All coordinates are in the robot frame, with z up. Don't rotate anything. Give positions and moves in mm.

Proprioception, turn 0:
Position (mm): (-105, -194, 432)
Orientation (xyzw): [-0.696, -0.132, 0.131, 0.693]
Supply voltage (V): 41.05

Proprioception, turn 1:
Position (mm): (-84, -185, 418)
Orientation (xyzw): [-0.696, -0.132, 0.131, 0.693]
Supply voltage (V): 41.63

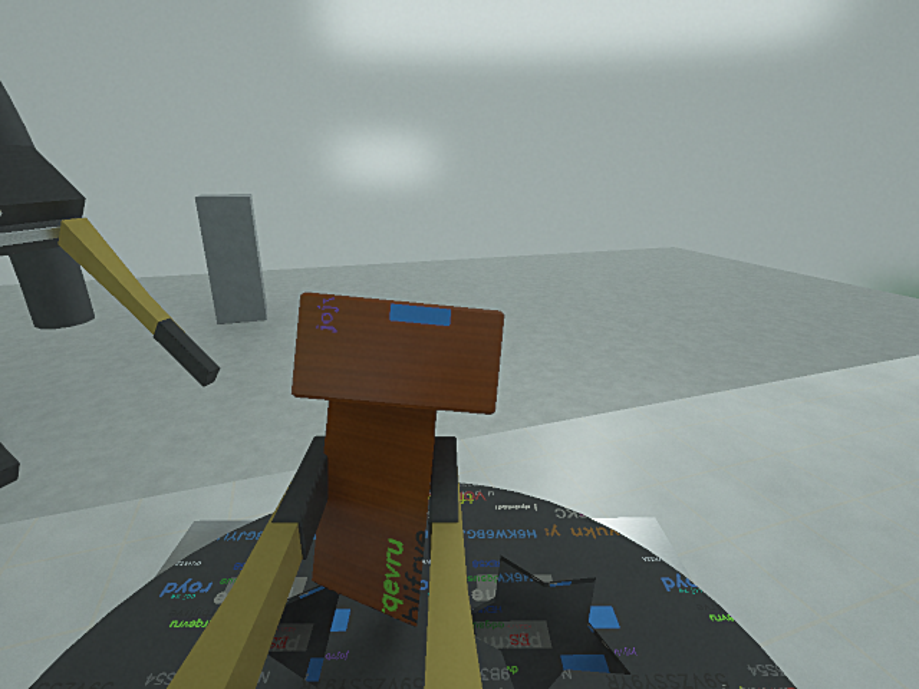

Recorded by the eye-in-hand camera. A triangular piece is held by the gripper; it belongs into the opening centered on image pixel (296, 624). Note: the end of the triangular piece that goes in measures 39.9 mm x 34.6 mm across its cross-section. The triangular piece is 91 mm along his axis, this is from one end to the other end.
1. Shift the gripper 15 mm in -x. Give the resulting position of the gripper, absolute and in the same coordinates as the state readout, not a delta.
(-99, -185, 418)
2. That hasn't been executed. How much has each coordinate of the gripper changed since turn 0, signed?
(21, 9, -14)
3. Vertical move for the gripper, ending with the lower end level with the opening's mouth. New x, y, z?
(-84, -185, 404)
